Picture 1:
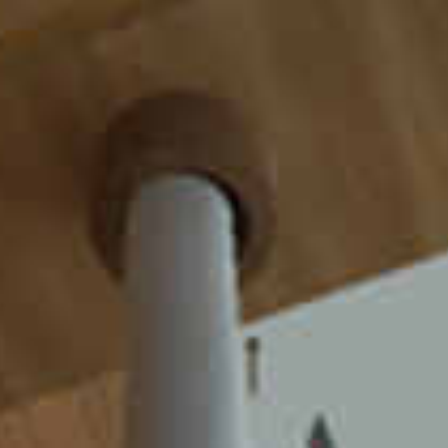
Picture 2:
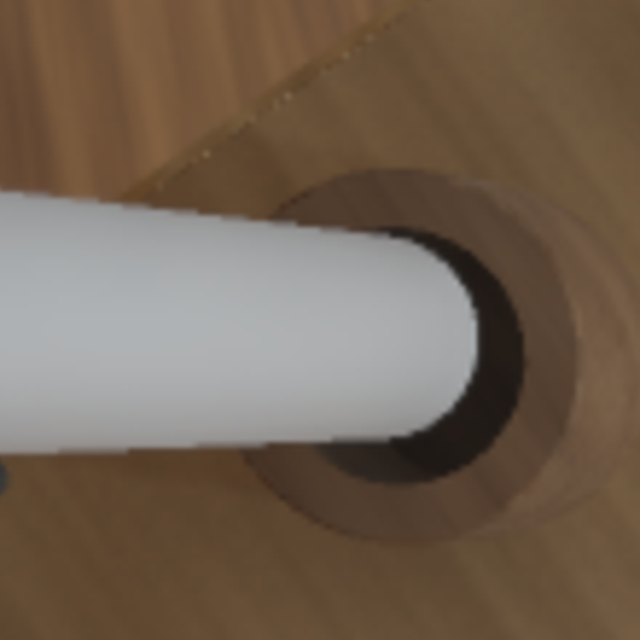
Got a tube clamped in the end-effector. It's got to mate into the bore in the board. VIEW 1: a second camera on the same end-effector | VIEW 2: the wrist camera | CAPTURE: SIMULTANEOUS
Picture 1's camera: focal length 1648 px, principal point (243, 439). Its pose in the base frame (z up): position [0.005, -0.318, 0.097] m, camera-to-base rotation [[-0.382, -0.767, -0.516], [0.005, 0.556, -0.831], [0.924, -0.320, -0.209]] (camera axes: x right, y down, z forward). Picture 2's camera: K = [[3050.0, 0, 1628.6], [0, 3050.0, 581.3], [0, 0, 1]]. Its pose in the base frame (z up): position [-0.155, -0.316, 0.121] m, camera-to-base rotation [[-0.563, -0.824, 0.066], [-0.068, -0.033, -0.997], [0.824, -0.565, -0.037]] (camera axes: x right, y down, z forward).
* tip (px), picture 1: (178, 219)
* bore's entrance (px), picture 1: (185, 228)
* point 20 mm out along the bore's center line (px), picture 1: (188, 316)
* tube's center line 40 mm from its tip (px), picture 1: (183, 411)
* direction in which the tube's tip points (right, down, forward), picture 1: [-0.04, -0.64, 0.76]
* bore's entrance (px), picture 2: (396, 356)
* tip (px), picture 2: (376, 337)
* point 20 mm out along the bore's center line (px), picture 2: (261, 351)
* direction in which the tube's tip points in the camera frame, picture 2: [0.01, -0.06, 1.00]
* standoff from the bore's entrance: 0.2 mm
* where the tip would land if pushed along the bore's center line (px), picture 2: (377, 337)
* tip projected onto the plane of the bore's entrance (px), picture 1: (178, 218)
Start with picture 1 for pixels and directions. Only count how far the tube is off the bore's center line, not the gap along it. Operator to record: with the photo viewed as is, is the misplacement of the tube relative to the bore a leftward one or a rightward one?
Leftward
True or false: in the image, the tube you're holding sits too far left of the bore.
True
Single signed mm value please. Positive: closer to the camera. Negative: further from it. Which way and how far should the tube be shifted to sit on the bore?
-1.5
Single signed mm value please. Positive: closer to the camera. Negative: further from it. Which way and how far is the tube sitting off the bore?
1.5
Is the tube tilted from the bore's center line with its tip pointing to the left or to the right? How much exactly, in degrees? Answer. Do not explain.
right, 0.1 degrees
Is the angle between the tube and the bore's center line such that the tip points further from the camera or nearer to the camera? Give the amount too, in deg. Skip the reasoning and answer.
nearer, 0.4 degrees
